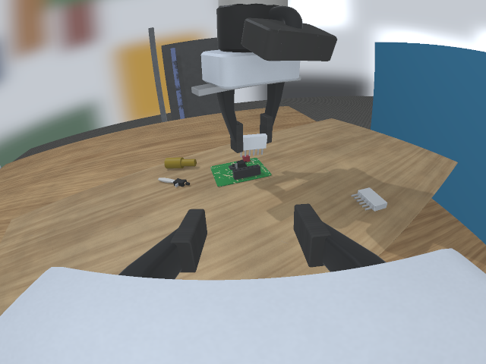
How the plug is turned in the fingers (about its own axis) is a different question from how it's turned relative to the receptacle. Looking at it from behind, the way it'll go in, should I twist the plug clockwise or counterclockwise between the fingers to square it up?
counterclockwise
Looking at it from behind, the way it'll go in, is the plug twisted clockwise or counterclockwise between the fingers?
clockwise
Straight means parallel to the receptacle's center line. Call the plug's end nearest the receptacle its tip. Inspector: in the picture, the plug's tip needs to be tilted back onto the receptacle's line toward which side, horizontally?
Right
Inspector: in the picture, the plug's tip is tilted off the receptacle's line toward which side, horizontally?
Left
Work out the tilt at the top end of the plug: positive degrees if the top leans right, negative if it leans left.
+7°
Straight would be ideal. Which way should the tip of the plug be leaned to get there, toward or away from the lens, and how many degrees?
Toward the lens, 10°
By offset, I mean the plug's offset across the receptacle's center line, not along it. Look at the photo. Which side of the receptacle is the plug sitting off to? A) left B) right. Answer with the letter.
B
